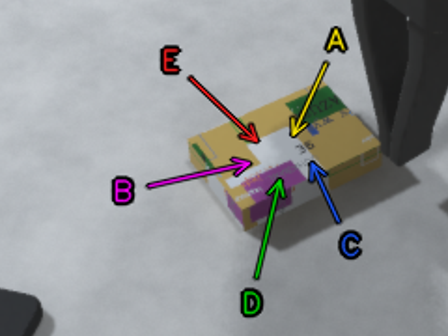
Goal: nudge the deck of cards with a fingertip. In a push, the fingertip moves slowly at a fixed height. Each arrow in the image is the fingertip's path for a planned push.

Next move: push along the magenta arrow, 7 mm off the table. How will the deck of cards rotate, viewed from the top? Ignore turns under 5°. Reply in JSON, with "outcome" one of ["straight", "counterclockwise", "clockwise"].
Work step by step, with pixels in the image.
The push goes from (148, 186) to (248, 163).
In the image, it goes mostly right.
The center of mass is at (284, 152).
The push's line passes through the center of mass.
Pushing right, through the center of mass, slides it with almost no turn.
Answer: {"outcome": "straight"}
